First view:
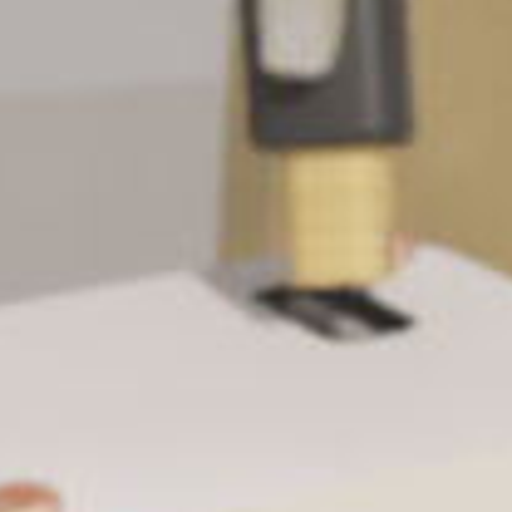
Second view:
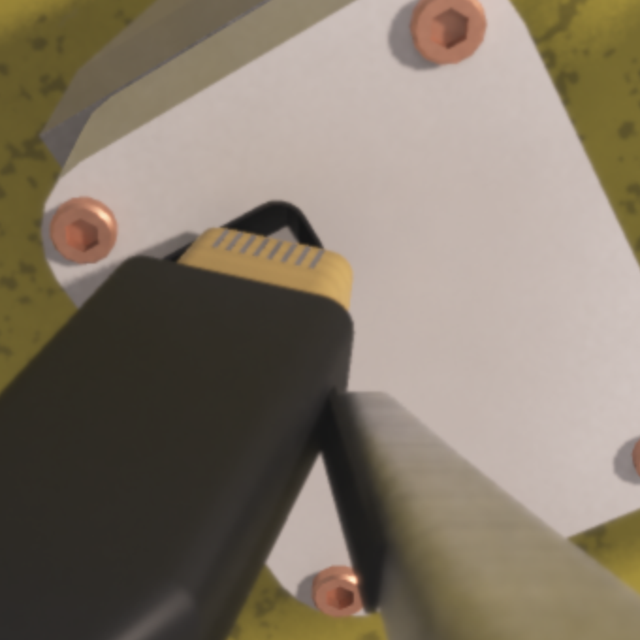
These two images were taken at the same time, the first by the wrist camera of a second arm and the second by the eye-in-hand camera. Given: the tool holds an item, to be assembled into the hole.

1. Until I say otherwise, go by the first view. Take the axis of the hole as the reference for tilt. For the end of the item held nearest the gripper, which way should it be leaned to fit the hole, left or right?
right
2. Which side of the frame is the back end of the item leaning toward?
Left
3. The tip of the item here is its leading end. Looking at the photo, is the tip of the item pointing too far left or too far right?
It's pointing too far right.
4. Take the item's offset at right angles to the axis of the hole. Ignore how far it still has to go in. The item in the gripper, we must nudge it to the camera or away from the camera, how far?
Away from the camera, 3.5 mm.
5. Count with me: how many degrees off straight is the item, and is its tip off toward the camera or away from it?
17 degrees, toward the camera.
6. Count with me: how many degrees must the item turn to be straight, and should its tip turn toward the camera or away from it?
17 degrees, away from the camera.
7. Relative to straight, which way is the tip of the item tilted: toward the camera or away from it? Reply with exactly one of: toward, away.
toward
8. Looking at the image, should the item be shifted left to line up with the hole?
Yes
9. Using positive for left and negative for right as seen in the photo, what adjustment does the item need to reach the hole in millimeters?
+1.0 mm
